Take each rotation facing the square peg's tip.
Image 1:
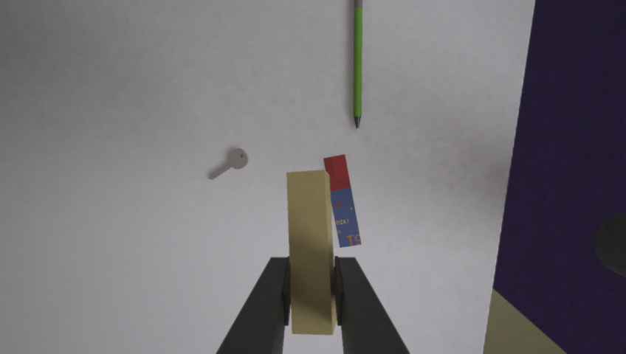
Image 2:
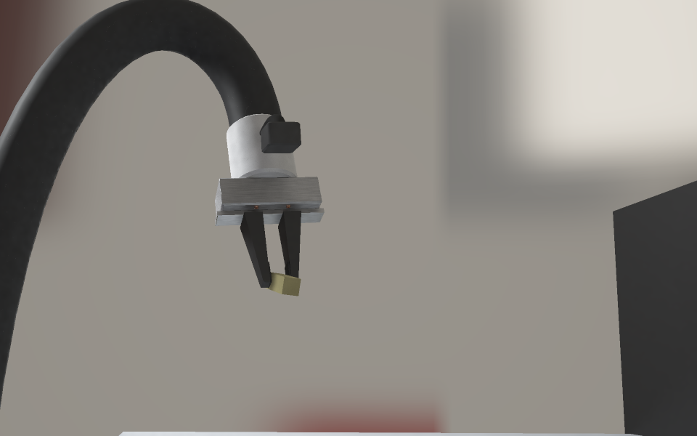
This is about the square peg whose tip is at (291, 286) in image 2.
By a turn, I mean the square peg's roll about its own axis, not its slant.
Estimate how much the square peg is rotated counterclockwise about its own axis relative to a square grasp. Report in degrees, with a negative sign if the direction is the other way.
-10
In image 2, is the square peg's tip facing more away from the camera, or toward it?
toward
